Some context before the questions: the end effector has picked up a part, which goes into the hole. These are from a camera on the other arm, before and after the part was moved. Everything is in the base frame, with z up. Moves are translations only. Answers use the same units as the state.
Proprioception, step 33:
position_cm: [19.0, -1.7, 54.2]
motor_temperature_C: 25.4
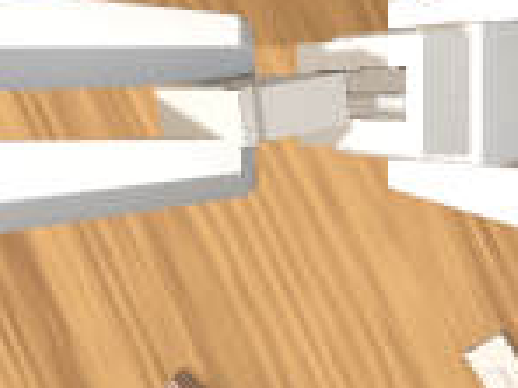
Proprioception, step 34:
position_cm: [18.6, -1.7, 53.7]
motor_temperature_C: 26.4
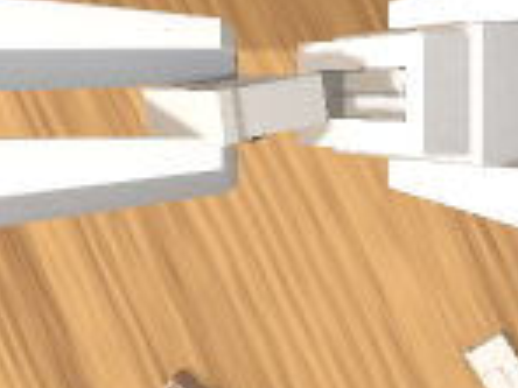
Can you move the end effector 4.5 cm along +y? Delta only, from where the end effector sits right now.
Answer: [0.0, 4.5, 0.0]

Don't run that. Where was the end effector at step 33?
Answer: [19.0, -1.7, 54.2]

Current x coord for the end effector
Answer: 18.6 cm
